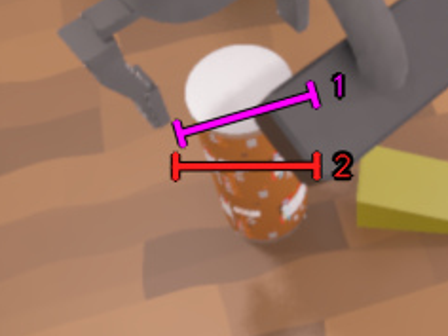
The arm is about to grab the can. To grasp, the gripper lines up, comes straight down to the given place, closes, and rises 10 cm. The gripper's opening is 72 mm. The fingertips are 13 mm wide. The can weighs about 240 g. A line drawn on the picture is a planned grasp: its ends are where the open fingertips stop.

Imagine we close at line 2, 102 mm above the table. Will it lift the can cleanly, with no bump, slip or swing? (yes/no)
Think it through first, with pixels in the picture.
Open fingertips: (175, 166) and (316, 165)
Way in: clear.
The fingers overlap it by 32 mm from their tips.
They meet a corner or a slope.
That's too steep for friction to hold.
Answer: no
